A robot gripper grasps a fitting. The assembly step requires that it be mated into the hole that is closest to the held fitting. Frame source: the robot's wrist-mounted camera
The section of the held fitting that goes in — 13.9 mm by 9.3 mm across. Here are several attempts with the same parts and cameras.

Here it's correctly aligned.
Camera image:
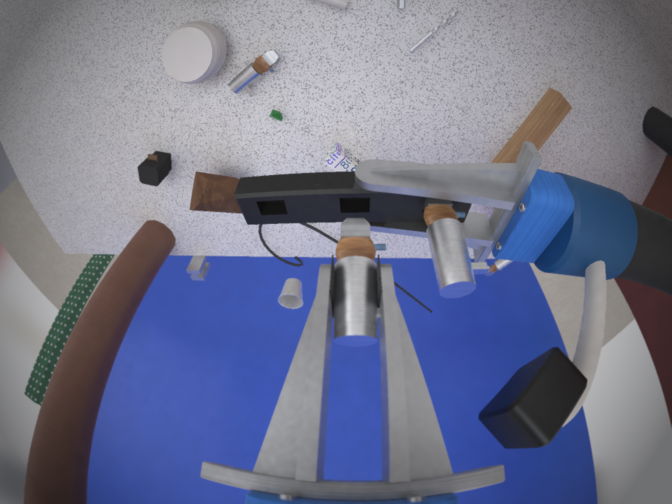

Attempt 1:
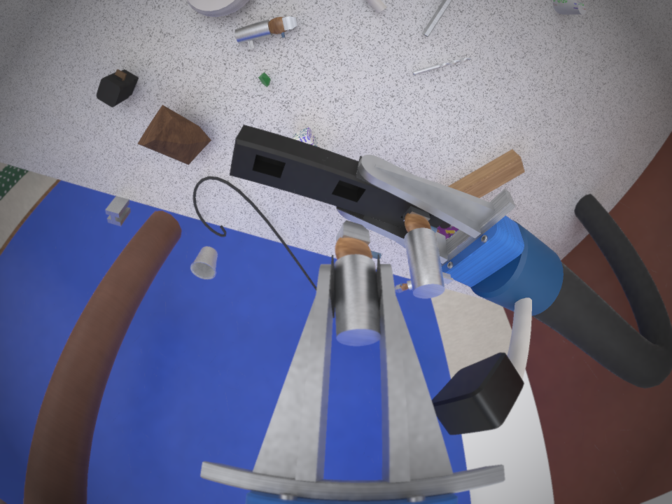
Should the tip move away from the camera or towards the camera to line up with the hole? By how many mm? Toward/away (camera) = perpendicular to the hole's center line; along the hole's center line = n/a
towards, 5 mm
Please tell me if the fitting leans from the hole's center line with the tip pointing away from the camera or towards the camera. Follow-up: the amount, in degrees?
away, 7°
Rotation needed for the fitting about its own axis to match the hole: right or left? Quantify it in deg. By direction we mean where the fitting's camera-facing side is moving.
right, 1°
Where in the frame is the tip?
(351, 226)
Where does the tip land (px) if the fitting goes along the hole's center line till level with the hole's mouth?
(351, 198)
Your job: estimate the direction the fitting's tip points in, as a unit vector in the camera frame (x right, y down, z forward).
[-0.01, -0.75, 0.66]

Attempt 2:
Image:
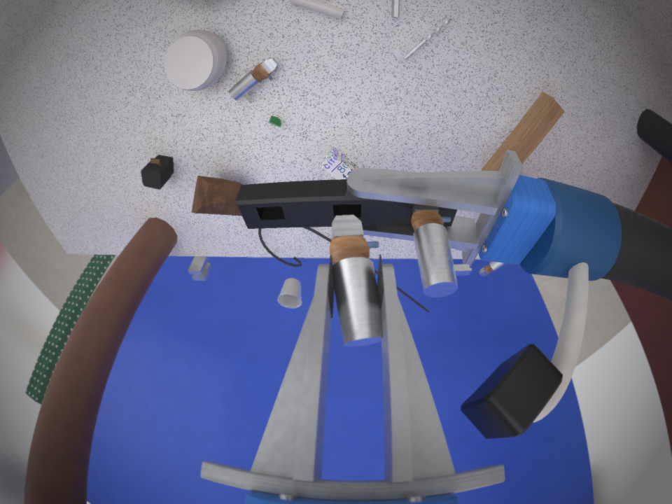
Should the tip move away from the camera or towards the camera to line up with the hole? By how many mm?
away, 13 mm
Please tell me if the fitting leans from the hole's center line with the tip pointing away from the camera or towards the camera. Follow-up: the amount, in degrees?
towards, 5°
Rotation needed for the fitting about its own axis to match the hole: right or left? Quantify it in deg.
left, 8°
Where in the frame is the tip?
(344, 218)
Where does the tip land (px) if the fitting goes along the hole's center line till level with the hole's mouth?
(344, 194)
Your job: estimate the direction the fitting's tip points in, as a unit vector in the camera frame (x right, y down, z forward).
[-0.12, -0.86, 0.49]

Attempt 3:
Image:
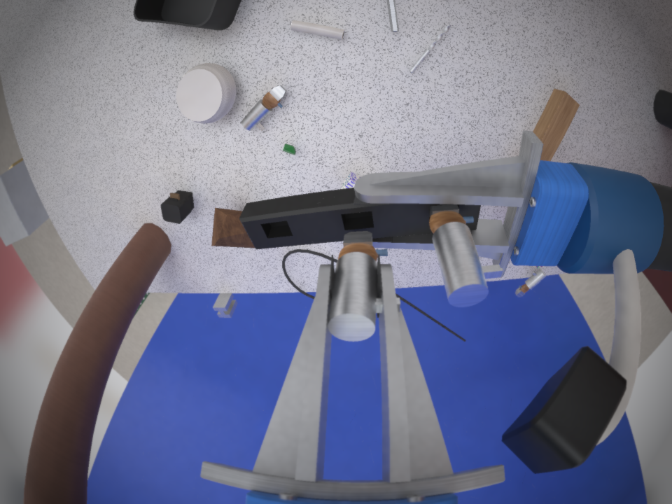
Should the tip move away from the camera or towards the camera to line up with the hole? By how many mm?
towards, 7 mm
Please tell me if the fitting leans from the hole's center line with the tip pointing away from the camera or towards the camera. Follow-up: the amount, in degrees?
away, 11°
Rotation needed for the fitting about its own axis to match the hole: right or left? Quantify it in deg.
left, 2°
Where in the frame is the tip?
(359, 236)
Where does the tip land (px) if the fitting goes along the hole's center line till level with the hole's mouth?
(359, 230)
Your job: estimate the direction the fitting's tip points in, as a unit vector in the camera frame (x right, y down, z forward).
[0.11, -0.59, 0.80]

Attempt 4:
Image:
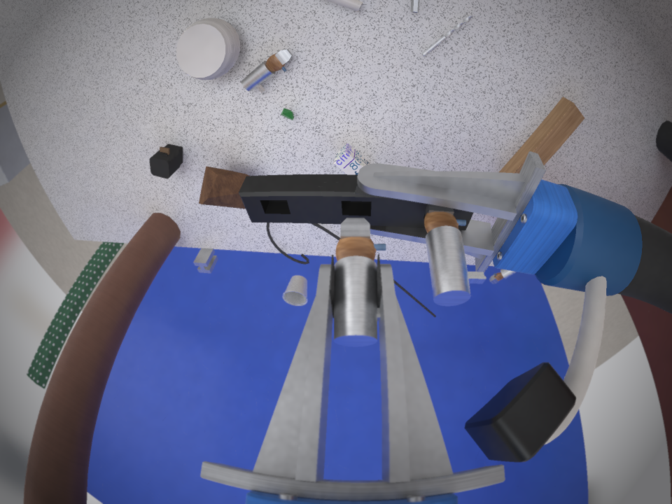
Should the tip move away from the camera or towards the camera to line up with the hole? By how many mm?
away, 2 mm
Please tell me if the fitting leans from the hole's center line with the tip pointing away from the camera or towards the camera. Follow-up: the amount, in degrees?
0°
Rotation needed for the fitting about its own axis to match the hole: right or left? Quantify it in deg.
0°
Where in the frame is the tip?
(355, 221)
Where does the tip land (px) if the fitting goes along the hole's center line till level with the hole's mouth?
(356, 205)
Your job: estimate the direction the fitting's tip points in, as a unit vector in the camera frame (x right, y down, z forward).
[0.03, -0.82, 0.57]

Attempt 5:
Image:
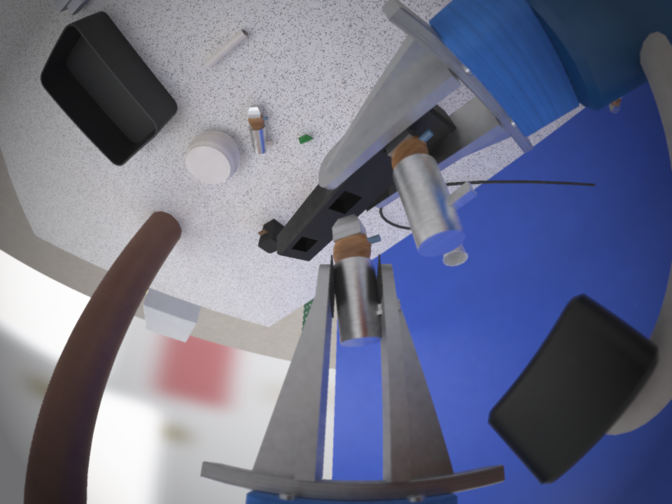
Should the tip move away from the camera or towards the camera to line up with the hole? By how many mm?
away, 1 mm
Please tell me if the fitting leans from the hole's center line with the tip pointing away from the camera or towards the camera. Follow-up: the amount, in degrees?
away, 2°
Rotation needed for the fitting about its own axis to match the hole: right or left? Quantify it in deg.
left, 31°
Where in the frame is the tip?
(348, 219)
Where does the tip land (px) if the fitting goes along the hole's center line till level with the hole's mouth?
(345, 202)
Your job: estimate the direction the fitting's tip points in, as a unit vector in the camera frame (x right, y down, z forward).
[-0.07, -0.85, 0.51]

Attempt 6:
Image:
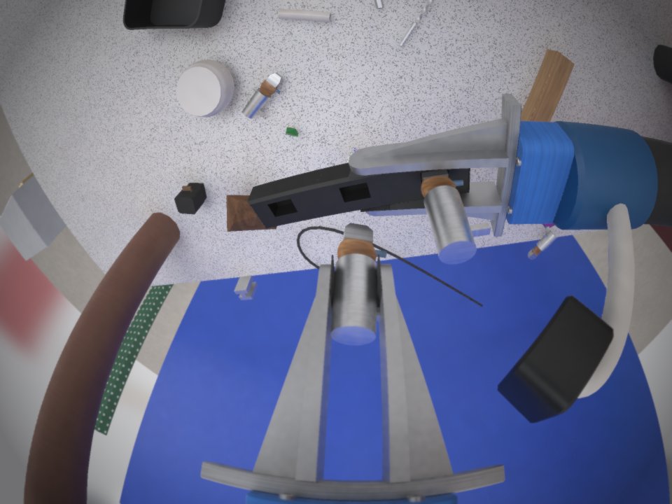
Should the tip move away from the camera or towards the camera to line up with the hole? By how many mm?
towards, 5 mm
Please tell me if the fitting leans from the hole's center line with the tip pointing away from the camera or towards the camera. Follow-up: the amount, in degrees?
away, 6°
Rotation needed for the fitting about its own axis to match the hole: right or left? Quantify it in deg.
left, 24°
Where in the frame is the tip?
(357, 228)
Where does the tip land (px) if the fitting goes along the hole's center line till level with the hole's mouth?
(357, 198)
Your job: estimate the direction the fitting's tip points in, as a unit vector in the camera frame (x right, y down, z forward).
[0.08, -0.72, 0.69]

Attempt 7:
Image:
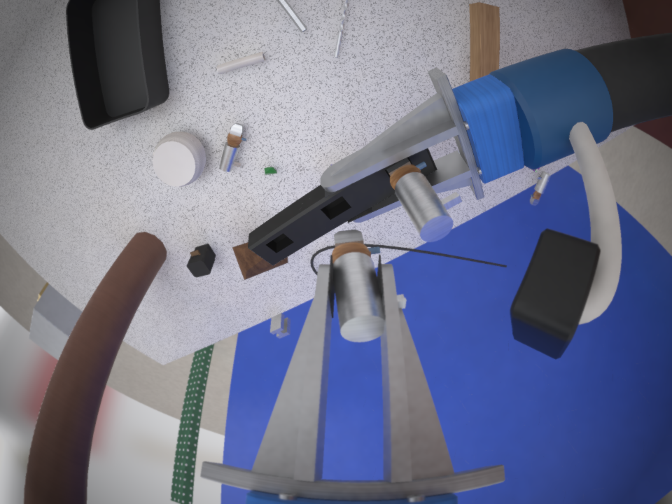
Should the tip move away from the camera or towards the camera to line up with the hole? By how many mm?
away, 5 mm
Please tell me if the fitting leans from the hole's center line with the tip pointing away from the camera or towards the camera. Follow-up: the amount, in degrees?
away, 11°
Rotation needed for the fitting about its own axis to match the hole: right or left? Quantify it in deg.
left, 29°
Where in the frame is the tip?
(347, 234)
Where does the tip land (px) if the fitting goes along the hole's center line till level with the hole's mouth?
(337, 201)
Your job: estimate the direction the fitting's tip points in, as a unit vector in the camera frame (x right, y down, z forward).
[-0.07, -0.61, 0.79]
